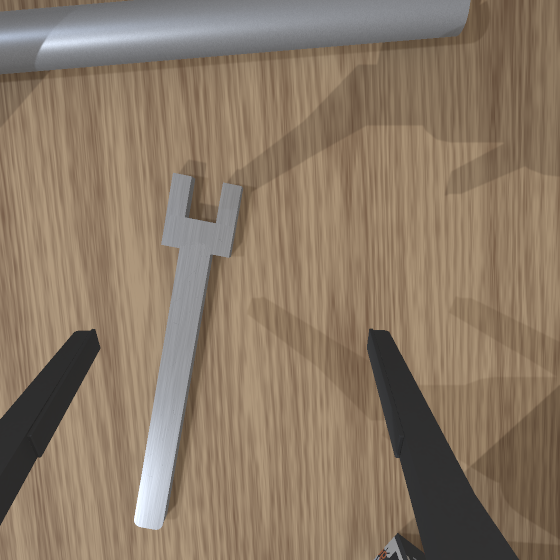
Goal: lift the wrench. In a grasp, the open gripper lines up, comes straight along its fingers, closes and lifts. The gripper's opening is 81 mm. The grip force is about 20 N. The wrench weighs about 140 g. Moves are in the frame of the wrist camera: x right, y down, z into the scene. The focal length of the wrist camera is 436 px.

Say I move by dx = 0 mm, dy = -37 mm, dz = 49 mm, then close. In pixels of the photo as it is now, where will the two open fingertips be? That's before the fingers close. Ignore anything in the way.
(147, 233) and (343, 233)

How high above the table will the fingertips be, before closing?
9 mm

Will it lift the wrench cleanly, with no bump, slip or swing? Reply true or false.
false

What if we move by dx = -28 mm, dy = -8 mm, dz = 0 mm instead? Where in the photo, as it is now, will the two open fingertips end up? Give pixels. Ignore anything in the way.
(6, 311) and (275, 311)

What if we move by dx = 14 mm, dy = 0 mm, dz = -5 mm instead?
(139, 340) and (418, 340)
